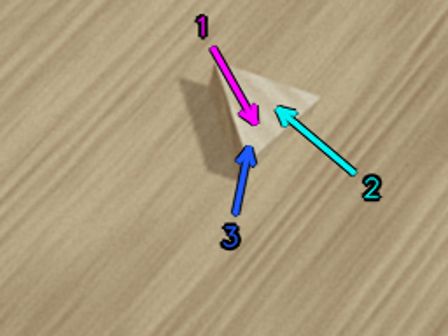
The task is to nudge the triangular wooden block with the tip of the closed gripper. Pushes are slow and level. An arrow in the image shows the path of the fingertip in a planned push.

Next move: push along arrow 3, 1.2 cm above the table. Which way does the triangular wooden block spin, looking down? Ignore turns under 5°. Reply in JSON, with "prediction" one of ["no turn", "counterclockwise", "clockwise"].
{"prediction": "no turn"}
